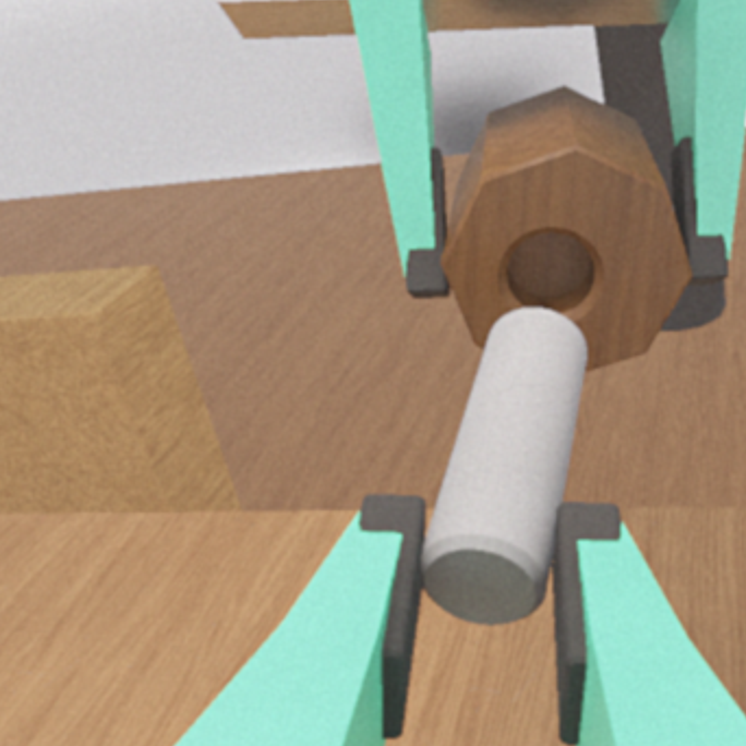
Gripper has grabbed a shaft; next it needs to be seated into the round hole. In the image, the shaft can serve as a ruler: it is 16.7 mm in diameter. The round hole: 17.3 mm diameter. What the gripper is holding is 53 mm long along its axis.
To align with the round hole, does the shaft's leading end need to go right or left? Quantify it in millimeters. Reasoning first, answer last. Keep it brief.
Tip at (538, 345), round hole at (550, 278)
Gap along the axis ≈ 29.0 mm
Pushed straight in, it lands at (535, 280)
Its miss has a component of 15.3 px left
Scale that way ≈ 5.14 px/mm
Offset = 15.3 / 5.14 = 3.0 mm
=> right, 3.0 mm
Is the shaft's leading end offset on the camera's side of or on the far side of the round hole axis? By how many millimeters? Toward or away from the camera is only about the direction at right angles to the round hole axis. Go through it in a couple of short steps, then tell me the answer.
Tip at (538, 345), round hole at (550, 278)
Gap along the axis ≈ 29.0 mm
Pushed straight in, it lands at (535, 280)
Its miss has a component of 1.5 px away from the camera
Scale that way ≈ 4.77 px/mm
Offset = 1.5 / 4.77 = 0.3 mm
=> far side, 0.3 mm
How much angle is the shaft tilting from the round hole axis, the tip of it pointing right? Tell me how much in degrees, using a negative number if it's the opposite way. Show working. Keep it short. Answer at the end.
Tip at (538, 345)
50 mm back along its center line: (483, 571)
If it were straight, that would be at (545, 525)
The difference has a component of 65.3 px left
At about 8.02 px/mm, that's 65.3 / 8.02 = 8.1 mm
Its rear end leans asin(8.1 / 50) = 9° that way, so its tip points right
=> 9
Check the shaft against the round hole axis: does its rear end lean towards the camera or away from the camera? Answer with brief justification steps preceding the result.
If it were straight, the shaft would be seen about 26° from end-on
It's seen about 36° from end-on
Its rear end leans 36 - 26 = 10° away from the camera, so its tip points towards the camera
=> away
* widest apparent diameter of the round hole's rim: 89 px
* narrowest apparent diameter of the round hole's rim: 82 px
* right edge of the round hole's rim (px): (595, 275)
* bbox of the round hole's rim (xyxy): [506, 236, 595, 318]
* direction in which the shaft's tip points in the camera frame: [0.15, -0.58, 0.80]
